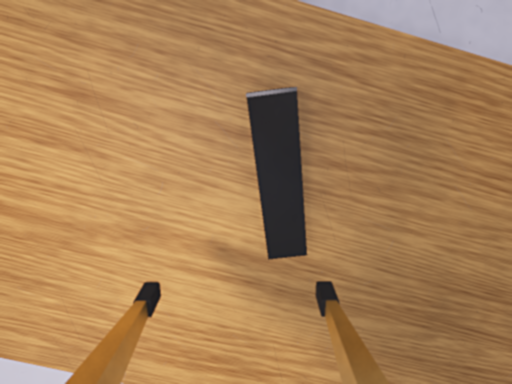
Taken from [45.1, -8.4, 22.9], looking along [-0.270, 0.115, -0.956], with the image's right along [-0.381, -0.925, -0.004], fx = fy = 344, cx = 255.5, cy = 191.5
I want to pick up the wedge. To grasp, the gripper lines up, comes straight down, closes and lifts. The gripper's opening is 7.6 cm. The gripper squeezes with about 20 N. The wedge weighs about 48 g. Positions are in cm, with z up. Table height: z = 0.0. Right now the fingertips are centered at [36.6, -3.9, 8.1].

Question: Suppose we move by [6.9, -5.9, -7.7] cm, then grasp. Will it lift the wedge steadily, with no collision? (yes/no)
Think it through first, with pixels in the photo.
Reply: Open fingertips: [226, 102] and [346, 101]
Their height above the table: 0.4 cm
Way in: clear.
The fingers overlap it by 2.4 cm from their tips.
Width at the pads: 2.8 cm
Once gripped, the pads press on it head-on.
Weight: about 48 g
Center of mass: [277, 158], 3.6 cm horizontally from the middle of where it's gripped
The pads can hold that.
Answer: yes

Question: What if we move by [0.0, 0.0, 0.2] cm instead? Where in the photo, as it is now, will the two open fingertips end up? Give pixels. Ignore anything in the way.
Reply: [159, 292] and [316, 291]

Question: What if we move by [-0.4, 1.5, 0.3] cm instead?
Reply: [136, 308] and [290, 308]

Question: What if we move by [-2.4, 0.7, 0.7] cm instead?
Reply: [167, 341] and [321, 340]

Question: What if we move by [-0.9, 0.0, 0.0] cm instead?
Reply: [168, 303] and [321, 302]

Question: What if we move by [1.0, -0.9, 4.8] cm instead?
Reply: [132, 334] and [351, 334]

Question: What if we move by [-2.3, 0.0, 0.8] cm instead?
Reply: [178, 336] and [333, 336]

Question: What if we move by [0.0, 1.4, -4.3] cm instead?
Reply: [159, 257] and [282, 257]
